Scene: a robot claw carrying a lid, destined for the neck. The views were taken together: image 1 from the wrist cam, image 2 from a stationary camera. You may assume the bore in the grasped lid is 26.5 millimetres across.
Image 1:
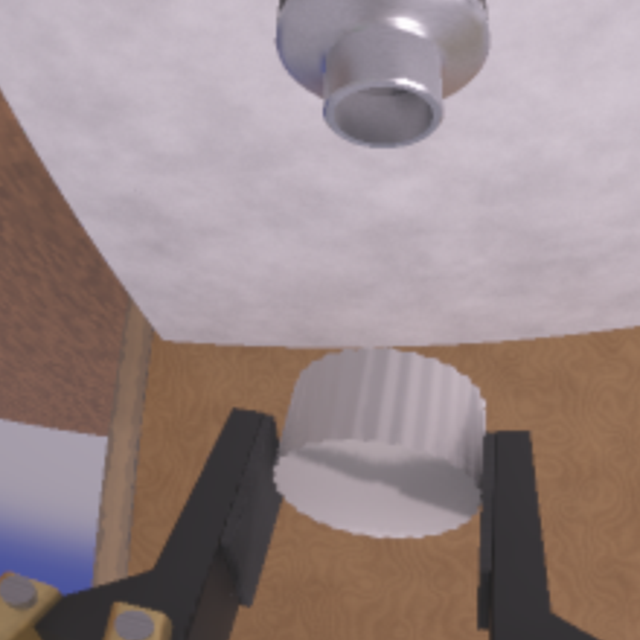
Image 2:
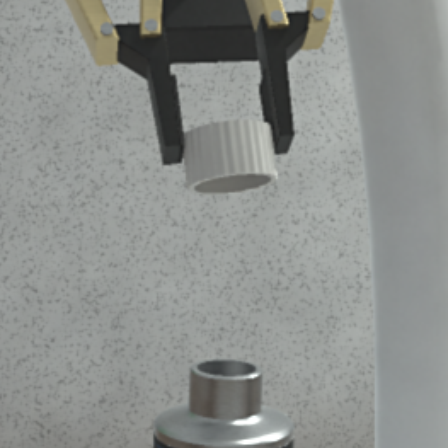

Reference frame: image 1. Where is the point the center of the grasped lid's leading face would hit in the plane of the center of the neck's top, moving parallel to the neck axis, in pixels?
(382, 111)
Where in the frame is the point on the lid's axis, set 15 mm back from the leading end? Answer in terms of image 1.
(378, 477)
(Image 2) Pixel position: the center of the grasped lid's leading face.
(232, 184)
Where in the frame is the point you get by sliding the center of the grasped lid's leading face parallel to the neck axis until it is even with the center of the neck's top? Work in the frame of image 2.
(225, 366)
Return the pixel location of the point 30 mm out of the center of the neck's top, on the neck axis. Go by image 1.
(385, 243)
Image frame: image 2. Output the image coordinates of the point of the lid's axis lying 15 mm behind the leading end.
(227, 141)
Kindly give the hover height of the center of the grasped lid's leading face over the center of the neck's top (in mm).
63 mm
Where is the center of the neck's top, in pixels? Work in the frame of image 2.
(226, 367)
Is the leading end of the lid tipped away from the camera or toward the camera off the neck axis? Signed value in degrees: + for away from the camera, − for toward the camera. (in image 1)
20.1
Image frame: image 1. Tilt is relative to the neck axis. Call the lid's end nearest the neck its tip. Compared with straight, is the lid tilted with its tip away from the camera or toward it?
It's tilted with its tip away from the camera.
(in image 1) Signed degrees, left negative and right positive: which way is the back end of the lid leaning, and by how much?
-7.7°
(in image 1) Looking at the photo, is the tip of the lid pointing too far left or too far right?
It's pointing too far right.
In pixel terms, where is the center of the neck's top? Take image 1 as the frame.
(383, 116)
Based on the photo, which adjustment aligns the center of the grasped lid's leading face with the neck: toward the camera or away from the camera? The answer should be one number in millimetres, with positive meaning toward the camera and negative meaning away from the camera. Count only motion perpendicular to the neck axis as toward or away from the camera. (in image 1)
-2
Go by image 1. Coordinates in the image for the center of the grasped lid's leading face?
(389, 405)
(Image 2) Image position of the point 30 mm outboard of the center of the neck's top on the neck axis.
(229, 280)
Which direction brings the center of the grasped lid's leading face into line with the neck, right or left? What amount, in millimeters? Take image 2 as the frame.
0 mm
